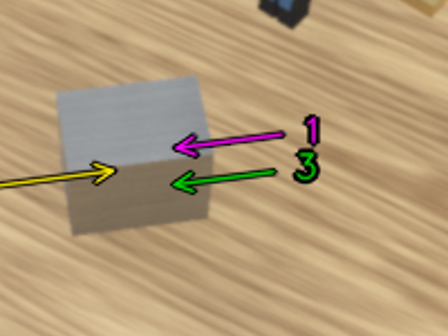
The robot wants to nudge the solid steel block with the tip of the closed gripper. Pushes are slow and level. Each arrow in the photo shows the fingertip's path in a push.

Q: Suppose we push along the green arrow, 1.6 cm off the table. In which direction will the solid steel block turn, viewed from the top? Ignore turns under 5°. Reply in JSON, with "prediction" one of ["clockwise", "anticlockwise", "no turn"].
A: {"prediction": "clockwise"}
